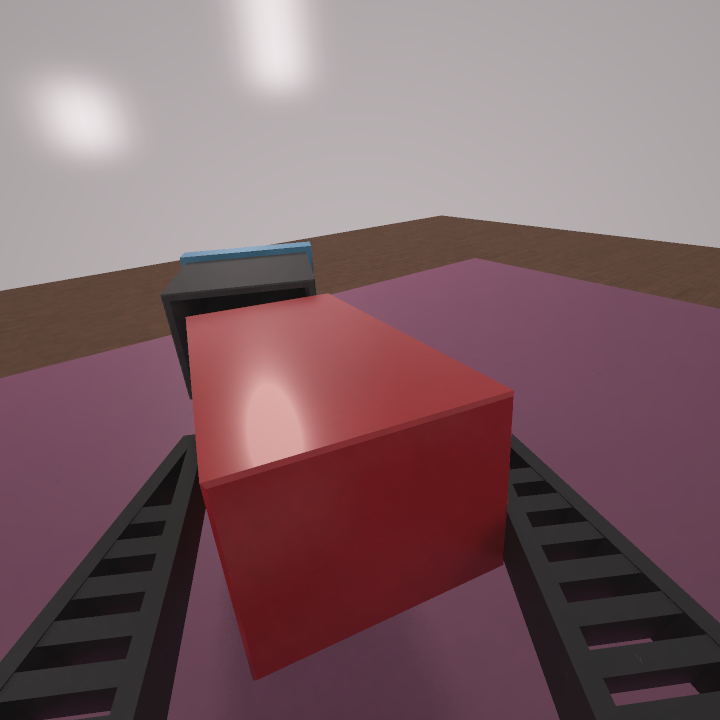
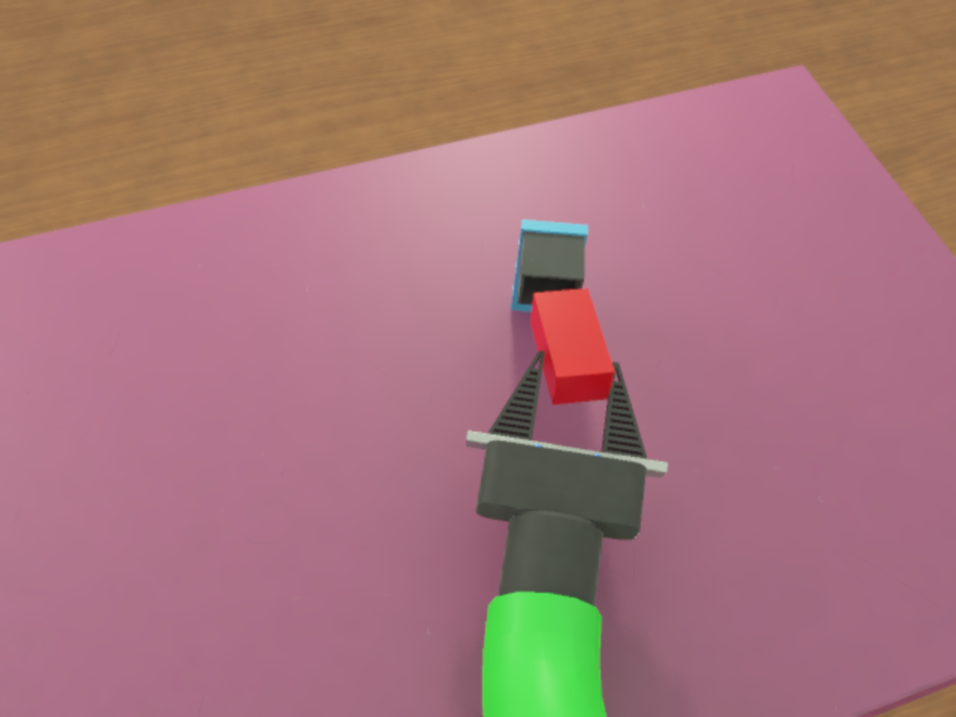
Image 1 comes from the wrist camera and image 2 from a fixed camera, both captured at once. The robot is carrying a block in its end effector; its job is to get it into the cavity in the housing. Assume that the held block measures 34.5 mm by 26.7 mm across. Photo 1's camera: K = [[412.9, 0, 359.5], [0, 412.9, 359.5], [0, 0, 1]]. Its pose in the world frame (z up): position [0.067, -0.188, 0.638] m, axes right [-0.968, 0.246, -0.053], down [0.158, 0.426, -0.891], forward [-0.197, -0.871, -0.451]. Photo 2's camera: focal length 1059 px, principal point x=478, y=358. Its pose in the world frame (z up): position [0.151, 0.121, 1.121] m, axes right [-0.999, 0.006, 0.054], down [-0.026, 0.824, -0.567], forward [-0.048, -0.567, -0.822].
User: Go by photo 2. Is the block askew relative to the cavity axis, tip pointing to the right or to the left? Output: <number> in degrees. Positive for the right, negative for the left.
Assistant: -13.2
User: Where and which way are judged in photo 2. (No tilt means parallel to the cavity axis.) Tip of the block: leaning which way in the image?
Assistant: Left
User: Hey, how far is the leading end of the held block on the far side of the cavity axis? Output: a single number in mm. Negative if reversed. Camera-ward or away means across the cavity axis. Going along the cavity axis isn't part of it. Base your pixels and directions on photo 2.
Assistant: 0.5
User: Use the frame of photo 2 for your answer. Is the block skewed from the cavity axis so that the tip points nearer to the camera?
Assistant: No
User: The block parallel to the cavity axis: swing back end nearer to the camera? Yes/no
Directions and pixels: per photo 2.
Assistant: No
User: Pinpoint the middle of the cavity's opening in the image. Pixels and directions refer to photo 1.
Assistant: x=249, y=342
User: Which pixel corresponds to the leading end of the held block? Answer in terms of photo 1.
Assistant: x=269, y=355
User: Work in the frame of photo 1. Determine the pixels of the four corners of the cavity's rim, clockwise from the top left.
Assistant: x=169, y=301, x=308, y=287, x=318, y=377, x=194, y=393
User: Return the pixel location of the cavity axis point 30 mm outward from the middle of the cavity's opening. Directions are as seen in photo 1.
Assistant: x=241, y=398
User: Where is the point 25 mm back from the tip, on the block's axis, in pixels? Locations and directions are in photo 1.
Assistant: x=293, y=391
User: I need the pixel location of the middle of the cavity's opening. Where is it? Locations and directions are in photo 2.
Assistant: x=550, y=292
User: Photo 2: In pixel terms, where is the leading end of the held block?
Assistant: x=558, y=305
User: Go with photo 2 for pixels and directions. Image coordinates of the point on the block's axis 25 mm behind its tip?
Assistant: x=567, y=334
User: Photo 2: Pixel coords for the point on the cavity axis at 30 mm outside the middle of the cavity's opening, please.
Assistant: x=549, y=330
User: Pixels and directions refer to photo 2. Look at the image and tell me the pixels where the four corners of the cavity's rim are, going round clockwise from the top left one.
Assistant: x=524, y=276, x=581, y=280, x=575, y=307, x=520, y=302
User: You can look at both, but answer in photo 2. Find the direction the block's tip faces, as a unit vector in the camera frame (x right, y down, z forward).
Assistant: [-0.16, -0.76, 0.63]
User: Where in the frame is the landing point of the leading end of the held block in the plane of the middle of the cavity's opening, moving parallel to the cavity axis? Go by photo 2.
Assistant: x=559, y=292
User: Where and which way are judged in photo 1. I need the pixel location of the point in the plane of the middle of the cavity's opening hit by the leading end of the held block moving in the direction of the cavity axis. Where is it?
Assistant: x=269, y=339
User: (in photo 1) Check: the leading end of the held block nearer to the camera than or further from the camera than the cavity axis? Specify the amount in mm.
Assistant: 1.3 mm nearer
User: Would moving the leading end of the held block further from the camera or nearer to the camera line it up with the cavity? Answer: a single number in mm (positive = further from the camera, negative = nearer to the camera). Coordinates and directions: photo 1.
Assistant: 1.3
